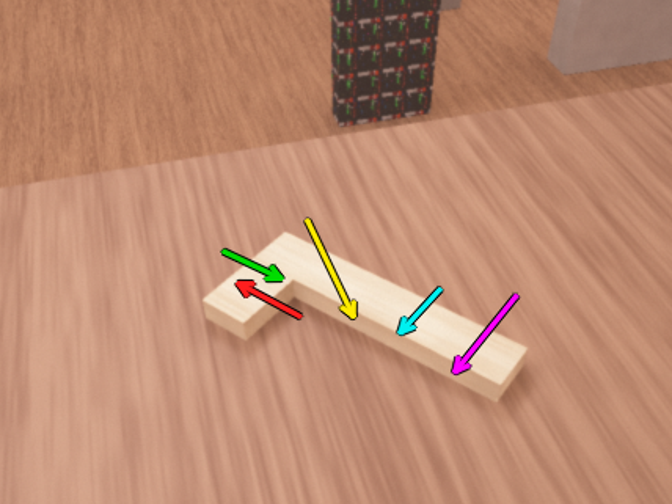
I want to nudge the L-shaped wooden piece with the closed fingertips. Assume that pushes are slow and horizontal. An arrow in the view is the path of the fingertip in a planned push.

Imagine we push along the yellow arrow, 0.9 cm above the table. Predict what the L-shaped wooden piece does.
It slides, and turns counterclockwise by about 25° (seen from above).
